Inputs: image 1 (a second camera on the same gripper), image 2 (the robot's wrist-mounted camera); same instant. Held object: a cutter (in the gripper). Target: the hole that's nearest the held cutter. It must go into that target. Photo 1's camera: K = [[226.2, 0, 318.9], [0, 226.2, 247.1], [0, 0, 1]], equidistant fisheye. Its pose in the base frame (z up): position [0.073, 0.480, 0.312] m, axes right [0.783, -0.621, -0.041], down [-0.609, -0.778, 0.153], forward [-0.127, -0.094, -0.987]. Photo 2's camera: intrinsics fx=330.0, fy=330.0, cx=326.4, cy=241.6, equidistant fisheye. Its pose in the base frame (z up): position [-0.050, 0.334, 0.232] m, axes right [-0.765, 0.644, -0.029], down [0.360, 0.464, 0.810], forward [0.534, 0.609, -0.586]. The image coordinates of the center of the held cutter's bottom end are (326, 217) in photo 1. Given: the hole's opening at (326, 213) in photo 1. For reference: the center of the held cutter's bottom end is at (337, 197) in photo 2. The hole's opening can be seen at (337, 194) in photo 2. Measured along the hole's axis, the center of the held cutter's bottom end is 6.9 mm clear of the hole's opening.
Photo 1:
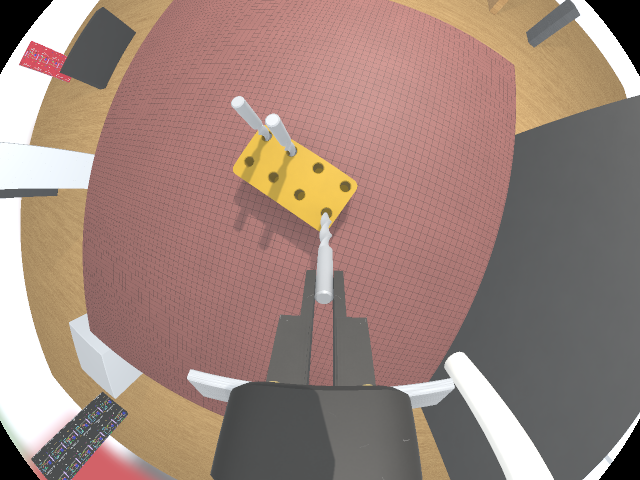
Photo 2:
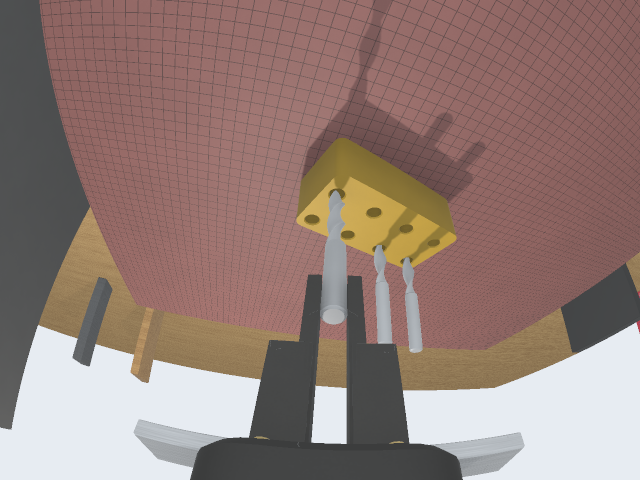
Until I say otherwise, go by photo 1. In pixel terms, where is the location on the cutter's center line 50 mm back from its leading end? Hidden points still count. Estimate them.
(325, 238)
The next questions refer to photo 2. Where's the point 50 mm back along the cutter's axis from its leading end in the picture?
(336, 228)
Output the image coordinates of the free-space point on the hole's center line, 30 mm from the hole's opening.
(336, 223)
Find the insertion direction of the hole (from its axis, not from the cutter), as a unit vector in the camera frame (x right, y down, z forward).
[0.03, -0.81, 0.59]
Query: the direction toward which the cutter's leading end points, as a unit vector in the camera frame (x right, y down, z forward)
[0.04, -0.52, 0.85]
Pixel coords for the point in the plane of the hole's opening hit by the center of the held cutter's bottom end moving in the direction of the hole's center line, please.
(337, 191)
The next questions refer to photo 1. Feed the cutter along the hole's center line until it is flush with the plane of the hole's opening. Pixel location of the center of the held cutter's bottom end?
(326, 217)
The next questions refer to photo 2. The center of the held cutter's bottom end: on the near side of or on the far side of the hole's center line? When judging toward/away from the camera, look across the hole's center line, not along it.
Near side
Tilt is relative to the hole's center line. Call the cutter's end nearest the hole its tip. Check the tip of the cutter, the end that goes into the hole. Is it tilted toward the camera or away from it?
Away from it
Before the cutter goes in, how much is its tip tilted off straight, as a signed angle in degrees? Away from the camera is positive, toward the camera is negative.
+23°
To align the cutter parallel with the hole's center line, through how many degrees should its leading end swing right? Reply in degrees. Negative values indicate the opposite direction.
0
